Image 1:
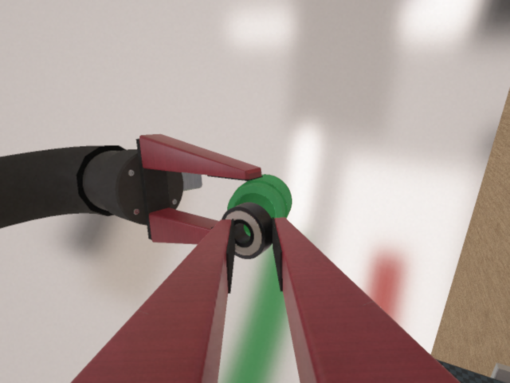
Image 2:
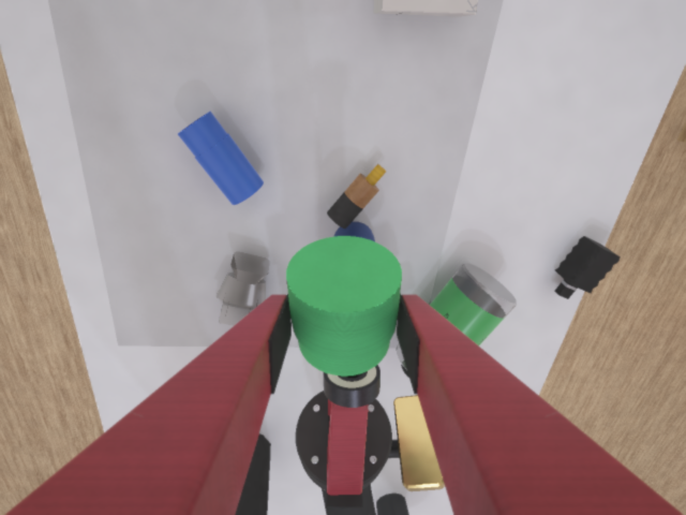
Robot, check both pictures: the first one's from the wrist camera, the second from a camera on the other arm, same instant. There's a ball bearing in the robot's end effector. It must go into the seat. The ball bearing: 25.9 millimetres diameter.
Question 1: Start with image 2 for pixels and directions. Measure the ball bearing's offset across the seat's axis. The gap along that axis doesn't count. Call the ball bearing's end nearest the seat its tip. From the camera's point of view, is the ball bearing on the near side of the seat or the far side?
The far side.
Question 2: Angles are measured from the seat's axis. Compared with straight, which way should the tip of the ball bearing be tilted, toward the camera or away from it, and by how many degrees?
Toward the camera, 17°
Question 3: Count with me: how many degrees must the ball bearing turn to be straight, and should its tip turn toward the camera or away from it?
17 degrees, toward the camera.
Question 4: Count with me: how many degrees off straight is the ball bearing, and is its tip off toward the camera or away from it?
17 degrees, away from the camera.
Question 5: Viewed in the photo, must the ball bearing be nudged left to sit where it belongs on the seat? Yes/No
Yes
